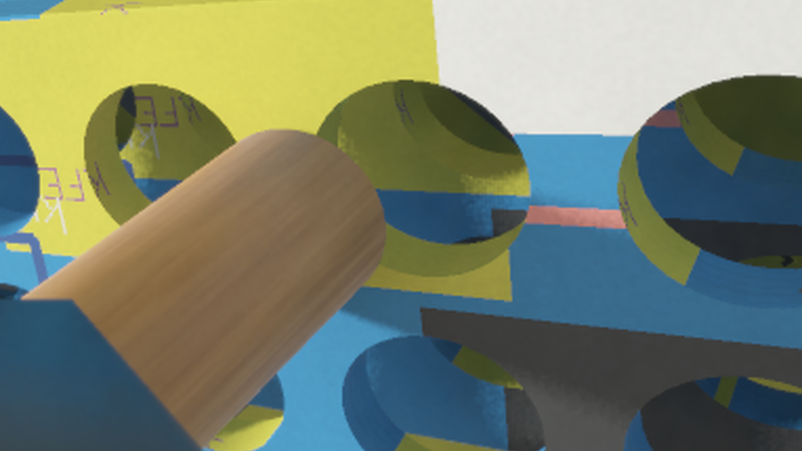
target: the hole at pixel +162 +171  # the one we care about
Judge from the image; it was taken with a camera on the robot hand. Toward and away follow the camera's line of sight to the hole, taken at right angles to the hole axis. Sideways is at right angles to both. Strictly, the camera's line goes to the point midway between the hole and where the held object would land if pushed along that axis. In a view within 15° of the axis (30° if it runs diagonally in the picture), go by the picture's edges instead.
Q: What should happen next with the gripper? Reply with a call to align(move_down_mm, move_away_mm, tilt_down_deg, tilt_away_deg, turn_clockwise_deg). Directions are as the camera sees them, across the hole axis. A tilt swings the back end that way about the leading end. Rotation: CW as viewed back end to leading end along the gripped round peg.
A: align(-13.7, 9.3, 3, 0, 0)
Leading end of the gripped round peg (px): [293, 217]
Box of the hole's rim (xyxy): [84, 84, 249, 254]
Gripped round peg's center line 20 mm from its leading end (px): [199, 297]
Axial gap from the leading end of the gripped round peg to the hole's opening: 1 mm
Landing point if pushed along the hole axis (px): [296, 214]
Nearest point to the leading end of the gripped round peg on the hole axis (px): [159, 174]
